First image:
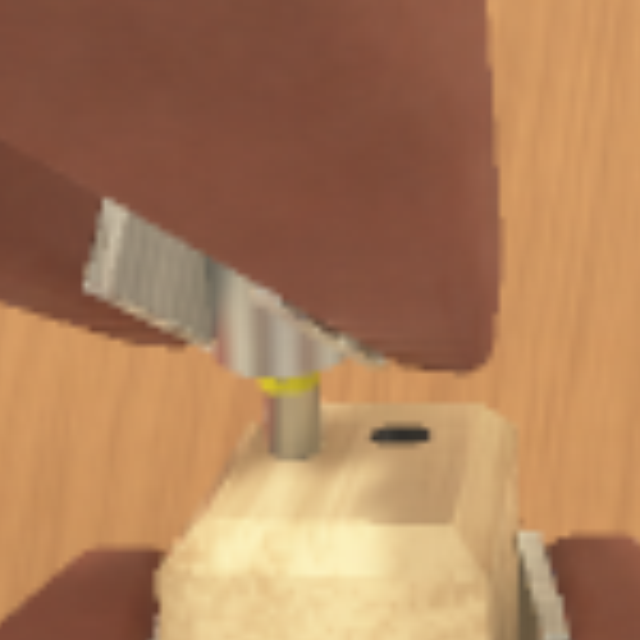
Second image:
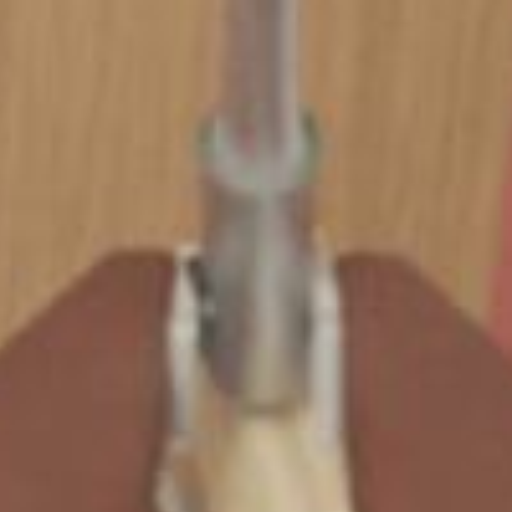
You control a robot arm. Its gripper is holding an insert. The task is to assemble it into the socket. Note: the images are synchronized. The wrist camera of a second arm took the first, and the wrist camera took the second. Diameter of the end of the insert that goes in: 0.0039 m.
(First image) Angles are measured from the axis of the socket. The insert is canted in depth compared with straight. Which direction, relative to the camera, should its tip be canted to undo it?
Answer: Toward the camera

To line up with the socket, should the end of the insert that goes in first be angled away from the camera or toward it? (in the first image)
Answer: toward

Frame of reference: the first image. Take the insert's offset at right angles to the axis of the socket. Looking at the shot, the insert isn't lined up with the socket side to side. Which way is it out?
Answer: Left

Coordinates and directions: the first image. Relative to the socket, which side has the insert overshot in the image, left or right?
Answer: Left

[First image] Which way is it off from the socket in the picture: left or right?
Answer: Left

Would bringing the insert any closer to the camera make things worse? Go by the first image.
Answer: Yes

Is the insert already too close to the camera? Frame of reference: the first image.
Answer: Yes

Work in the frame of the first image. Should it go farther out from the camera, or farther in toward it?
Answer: Farther out from the camera, 3.5 mm.
